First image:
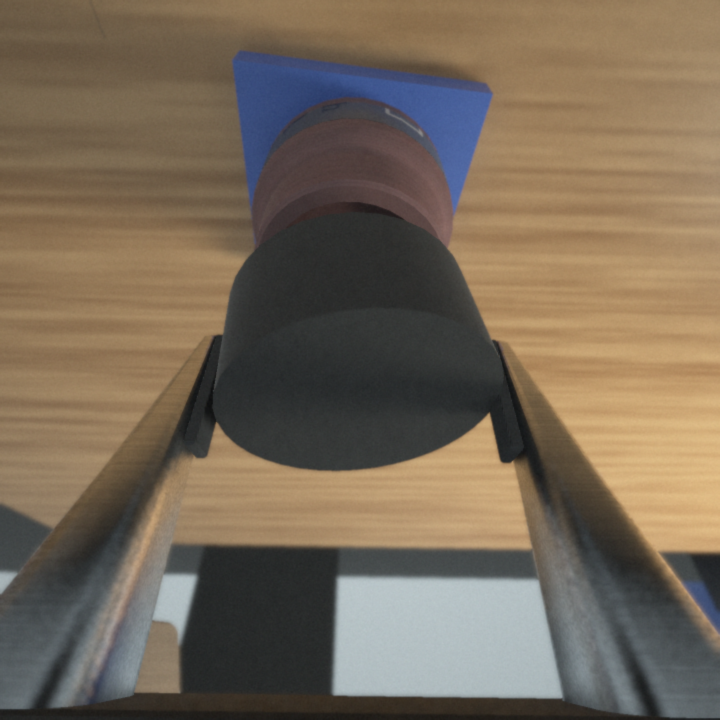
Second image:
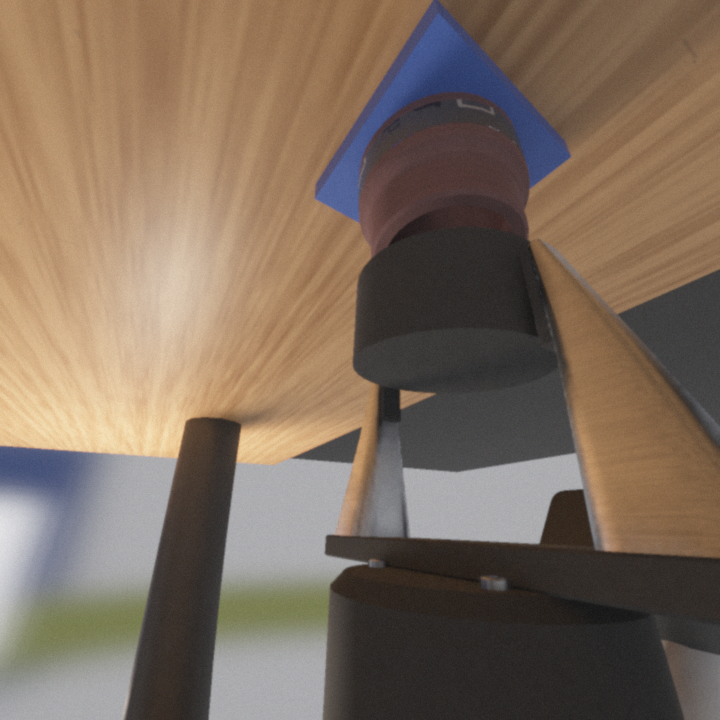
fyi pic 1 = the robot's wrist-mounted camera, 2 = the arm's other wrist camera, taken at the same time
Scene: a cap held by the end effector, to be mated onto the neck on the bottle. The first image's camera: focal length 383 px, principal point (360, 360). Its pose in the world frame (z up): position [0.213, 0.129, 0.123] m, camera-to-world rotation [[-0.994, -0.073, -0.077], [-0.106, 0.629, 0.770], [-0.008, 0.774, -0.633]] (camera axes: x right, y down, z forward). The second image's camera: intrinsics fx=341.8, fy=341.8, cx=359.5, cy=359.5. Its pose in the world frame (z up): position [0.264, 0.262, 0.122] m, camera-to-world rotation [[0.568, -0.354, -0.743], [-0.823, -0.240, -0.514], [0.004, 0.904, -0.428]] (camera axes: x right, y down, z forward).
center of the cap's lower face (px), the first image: (349, 319)
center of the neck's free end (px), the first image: (351, 276)
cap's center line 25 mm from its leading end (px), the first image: (361, 409)
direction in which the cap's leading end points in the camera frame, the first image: [-0.11, -0.77, 0.63]
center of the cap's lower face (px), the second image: (446, 288)
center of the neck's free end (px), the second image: (446, 257)
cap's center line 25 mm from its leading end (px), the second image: (450, 367)
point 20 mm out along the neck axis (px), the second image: (454, 309)
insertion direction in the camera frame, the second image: [0.00, -0.90, 0.43]
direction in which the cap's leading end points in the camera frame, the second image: [0.05, -0.94, 0.33]
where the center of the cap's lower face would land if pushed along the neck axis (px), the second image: (442, 255)
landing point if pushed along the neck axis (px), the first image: (351, 282)
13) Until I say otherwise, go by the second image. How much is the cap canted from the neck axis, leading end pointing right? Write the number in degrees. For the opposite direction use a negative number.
+4.7
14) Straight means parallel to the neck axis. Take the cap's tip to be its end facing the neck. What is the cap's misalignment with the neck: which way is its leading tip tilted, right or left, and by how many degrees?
Right, 4.7 degrees
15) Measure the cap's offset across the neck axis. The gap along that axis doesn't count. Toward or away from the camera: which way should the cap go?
Away from the camera
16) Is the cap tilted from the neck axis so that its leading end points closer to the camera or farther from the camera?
closer
